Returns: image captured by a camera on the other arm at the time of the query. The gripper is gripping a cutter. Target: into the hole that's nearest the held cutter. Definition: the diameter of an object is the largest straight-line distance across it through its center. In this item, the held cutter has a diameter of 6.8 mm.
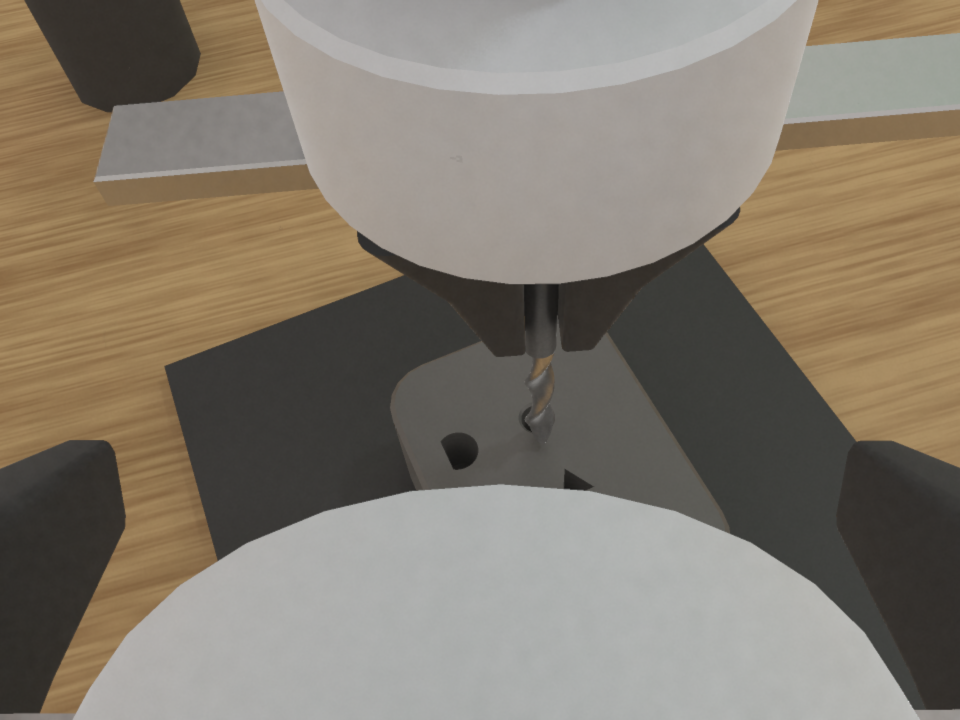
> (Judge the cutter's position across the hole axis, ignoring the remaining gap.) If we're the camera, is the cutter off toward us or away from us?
toward us
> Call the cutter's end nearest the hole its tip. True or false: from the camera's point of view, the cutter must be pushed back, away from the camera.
True
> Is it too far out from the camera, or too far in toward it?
Too far in toward the camera, 5.5 mm.
